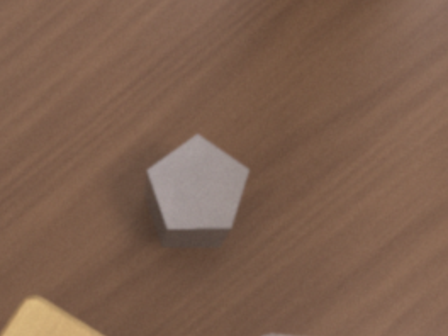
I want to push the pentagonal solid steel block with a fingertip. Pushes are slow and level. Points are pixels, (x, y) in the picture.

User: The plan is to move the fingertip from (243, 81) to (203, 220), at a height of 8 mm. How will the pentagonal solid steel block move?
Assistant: It slides, and turns clockwise by about 40° (seen from above).
